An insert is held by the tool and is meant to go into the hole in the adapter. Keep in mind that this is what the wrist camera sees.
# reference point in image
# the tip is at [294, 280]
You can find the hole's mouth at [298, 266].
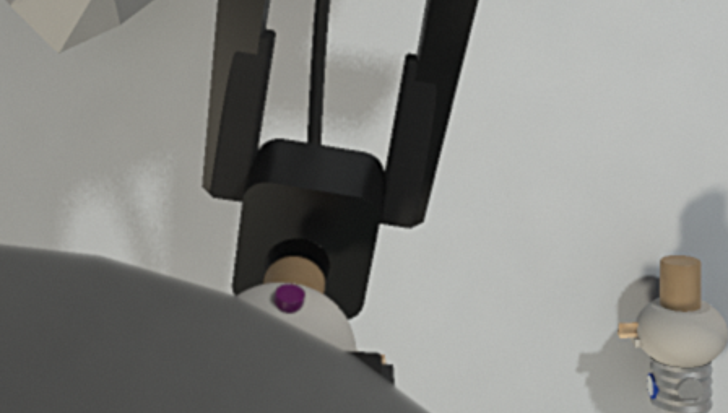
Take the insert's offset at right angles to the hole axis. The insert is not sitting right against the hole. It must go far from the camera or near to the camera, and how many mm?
Far from the camera, by 4 mm.

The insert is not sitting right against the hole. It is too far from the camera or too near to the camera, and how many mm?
Too near to the camera, by 4 mm.

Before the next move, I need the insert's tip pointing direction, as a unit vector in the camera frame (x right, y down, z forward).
[0.00, -0.40, 0.92]

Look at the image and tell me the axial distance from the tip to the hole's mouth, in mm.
9

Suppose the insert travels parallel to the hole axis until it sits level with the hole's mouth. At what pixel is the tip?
[301, 249]
